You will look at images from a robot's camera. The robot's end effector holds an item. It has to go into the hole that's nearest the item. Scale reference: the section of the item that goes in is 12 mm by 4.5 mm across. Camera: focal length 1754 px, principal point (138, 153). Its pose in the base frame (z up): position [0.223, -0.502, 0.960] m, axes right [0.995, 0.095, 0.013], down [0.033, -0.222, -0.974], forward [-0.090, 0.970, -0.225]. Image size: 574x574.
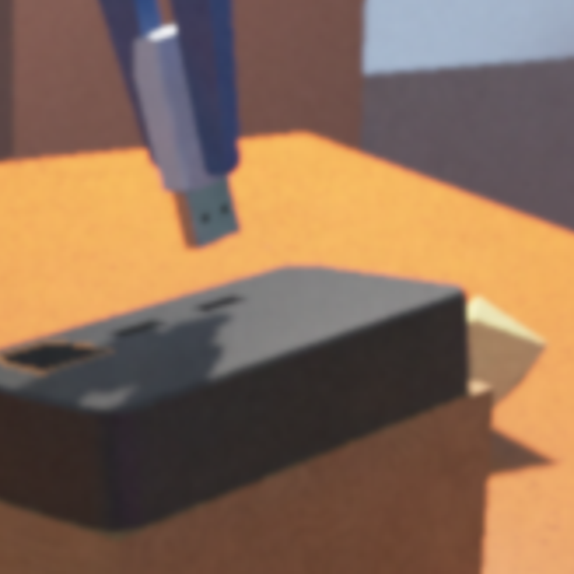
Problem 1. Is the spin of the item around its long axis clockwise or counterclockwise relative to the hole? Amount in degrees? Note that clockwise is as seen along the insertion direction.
Clockwise, 4°
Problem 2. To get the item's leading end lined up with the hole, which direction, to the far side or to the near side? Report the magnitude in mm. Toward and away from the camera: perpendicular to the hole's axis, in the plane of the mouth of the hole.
Unclear from this view: somewhere between 6.0 mm to the near side and 7.0 mm to the far side. I'd look again from closer, or from another side.
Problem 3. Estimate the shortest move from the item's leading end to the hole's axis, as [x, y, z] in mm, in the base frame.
[0.3, 1.0, 0.0]
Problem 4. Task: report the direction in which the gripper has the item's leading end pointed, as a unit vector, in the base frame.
[0.24, -0.02, -0.97]
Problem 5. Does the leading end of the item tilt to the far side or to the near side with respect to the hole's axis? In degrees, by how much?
Far side, 2°
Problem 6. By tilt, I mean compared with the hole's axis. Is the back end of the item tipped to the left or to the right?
left
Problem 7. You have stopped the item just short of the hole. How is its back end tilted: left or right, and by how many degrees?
Left, 10°
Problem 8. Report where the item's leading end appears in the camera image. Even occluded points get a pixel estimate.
(213, 241)
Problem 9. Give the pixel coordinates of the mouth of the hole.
(219, 303)
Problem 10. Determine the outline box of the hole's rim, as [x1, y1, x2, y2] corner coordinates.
[189, 295, 248, 311]
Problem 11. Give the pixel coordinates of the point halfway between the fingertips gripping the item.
(196, 170)
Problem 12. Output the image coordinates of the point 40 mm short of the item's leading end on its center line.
(167, 43)
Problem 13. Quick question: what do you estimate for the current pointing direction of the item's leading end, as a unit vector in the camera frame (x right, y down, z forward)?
[0.23, 0.96, 0.18]
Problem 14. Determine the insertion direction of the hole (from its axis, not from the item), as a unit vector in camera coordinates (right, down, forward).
[0.06, 0.99, 0.15]
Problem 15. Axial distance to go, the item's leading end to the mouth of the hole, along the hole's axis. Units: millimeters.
12.9 mm
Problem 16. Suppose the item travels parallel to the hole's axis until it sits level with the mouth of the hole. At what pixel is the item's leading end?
(217, 304)
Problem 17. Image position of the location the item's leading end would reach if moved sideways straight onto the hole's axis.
(215, 239)
